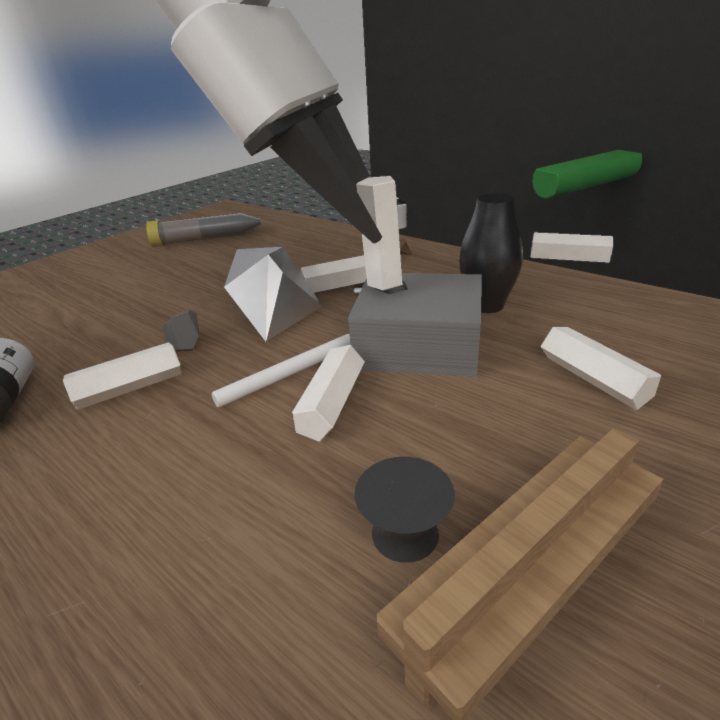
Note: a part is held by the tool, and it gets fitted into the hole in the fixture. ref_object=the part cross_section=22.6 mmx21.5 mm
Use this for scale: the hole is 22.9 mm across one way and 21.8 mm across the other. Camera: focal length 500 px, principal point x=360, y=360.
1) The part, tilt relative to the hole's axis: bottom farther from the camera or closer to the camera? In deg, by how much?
closer, 2°
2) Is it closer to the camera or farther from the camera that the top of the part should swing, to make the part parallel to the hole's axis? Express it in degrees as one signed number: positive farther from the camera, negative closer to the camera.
-2
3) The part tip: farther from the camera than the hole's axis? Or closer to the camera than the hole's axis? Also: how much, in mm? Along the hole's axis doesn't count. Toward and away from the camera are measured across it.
closer, 10.1 mm
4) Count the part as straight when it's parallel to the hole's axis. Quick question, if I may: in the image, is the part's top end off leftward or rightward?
It is off 3° leftward.
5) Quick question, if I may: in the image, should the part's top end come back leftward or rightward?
It should come back 3° rightward.
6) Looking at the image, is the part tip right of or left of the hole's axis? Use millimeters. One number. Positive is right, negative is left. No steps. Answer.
-3.8
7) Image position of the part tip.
x=385, y=283
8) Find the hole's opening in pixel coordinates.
x=391, y=286
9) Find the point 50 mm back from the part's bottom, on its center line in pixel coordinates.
x=378, y=205
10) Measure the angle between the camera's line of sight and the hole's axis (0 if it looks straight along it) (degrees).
65°
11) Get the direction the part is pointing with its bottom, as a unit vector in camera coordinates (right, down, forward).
[0.11, 0.85, 0.51]
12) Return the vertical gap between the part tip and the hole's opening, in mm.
7.0 mm
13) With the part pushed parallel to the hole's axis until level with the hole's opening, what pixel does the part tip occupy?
x=386, y=293
